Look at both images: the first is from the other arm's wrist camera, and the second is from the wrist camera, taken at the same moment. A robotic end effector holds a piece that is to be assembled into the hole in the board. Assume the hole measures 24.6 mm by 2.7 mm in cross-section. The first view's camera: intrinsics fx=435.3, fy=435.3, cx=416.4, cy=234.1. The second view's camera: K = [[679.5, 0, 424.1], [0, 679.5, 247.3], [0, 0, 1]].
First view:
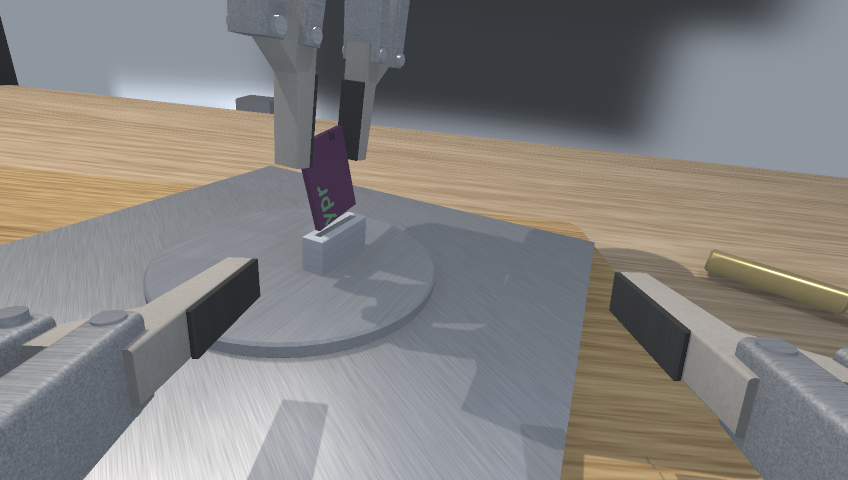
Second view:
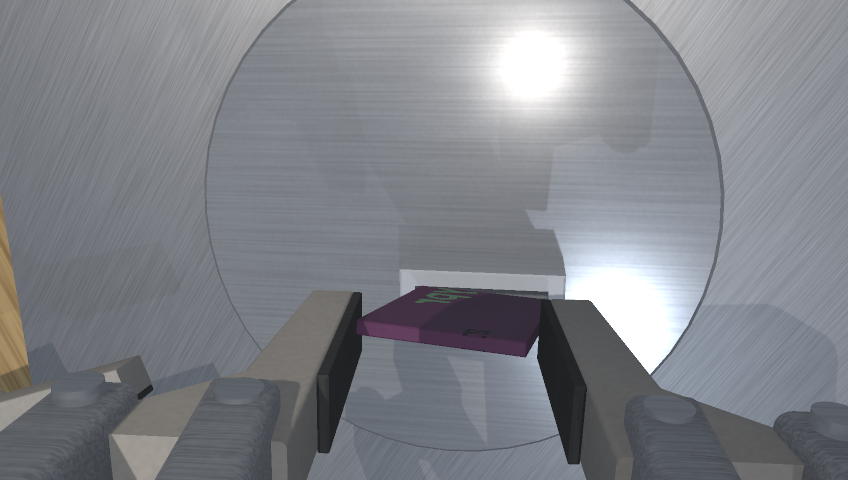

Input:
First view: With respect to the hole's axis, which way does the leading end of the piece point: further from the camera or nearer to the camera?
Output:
Further
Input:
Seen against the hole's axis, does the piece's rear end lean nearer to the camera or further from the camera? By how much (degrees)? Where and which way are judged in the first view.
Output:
2° nearer
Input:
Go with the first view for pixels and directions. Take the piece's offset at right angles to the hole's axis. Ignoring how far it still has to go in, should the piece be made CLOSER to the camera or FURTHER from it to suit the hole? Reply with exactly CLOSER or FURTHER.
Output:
CLOSER
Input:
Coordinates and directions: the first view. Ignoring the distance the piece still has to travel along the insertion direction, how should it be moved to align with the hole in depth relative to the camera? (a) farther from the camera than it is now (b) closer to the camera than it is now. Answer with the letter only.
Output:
b
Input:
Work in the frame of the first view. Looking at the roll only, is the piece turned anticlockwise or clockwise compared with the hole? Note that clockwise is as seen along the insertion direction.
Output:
Clockwise
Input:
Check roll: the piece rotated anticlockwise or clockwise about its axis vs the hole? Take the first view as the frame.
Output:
Clockwise
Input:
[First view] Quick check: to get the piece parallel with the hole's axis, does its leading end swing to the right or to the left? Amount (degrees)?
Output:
12° left
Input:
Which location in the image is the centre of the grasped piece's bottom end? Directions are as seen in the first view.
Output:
[336, 216]
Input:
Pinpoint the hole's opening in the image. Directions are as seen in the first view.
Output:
[336, 225]
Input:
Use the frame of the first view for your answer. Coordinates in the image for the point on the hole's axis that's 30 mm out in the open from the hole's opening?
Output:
[338, 147]
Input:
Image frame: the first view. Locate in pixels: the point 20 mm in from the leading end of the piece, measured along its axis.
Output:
[326, 167]
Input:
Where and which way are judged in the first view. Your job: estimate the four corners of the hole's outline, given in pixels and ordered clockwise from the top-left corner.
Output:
[314, 235], [350, 214], [356, 216], [320, 237]
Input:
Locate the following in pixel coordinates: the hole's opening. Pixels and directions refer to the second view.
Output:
[480, 295]
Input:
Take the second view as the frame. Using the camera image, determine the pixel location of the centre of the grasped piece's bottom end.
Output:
[485, 298]
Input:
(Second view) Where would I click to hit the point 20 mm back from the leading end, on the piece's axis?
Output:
[459, 320]
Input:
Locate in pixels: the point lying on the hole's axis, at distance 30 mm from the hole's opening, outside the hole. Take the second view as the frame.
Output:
[465, 363]
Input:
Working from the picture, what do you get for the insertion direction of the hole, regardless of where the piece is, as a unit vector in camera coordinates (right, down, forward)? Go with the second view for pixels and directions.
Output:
[0.15, -0.25, 0.96]
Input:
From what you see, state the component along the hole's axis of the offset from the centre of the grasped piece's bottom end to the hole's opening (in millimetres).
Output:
3.0
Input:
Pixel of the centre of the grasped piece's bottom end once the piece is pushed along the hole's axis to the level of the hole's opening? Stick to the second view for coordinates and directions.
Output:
[486, 292]
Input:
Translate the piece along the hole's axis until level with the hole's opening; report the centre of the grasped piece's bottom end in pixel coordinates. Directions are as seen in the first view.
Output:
[336, 224]
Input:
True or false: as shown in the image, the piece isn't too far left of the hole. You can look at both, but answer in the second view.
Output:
True
